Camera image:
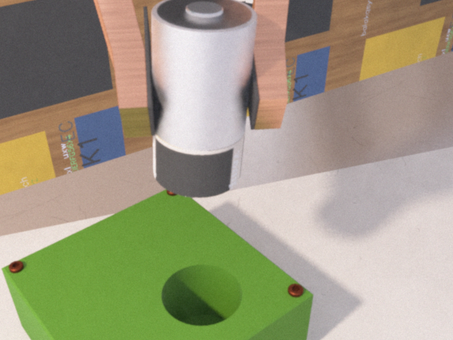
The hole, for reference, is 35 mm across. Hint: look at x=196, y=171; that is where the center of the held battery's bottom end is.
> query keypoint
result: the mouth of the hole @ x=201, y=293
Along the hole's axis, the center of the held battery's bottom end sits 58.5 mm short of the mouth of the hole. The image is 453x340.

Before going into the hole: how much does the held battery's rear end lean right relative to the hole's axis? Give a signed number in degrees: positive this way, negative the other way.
4
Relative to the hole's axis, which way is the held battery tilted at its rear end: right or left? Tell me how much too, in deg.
4° right
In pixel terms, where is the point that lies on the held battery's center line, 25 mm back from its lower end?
x=199, y=113
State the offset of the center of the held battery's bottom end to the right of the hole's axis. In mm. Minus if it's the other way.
-0.2
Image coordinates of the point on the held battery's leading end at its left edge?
x=153, y=170
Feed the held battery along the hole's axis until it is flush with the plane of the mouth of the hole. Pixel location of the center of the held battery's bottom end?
x=200, y=278
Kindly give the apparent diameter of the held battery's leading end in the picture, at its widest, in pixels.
87
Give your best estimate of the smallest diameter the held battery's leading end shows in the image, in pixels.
50
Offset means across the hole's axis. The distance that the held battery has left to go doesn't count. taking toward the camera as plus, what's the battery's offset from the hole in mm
-8.9 mm
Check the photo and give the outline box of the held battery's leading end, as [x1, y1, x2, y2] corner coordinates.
[153, 148, 240, 198]
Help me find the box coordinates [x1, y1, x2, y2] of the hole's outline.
[161, 264, 242, 325]
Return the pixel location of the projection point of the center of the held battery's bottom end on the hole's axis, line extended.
x=197, y=186
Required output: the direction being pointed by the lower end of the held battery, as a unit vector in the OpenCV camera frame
[-0.04, 0.78, 0.62]
